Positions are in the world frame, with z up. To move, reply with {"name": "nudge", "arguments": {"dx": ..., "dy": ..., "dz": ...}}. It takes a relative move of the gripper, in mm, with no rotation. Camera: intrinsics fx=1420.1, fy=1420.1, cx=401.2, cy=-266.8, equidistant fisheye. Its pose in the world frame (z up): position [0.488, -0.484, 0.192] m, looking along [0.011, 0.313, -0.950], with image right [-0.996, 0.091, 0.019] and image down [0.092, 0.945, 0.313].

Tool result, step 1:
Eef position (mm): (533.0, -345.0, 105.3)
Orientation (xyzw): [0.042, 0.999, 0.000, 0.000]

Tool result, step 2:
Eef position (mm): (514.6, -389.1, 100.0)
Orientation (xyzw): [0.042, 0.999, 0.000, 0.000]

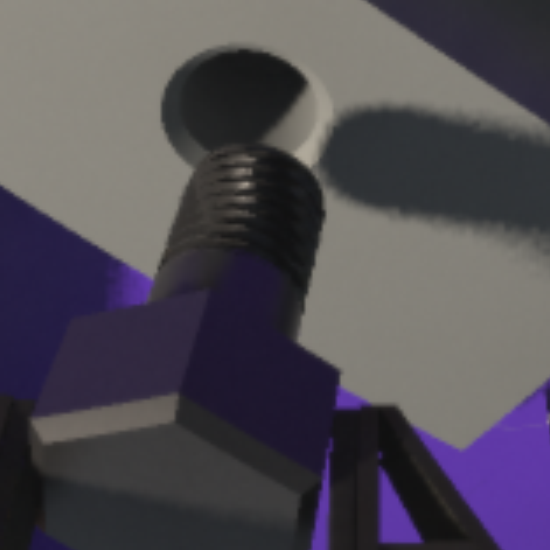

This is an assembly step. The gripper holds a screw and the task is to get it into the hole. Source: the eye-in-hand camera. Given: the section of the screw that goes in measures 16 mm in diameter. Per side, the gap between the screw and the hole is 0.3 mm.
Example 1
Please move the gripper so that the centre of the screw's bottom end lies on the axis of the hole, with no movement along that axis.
{"name": "nudge", "arguments": {"dx": 1.7, "dy": -2.6, "dz": 0.0}}
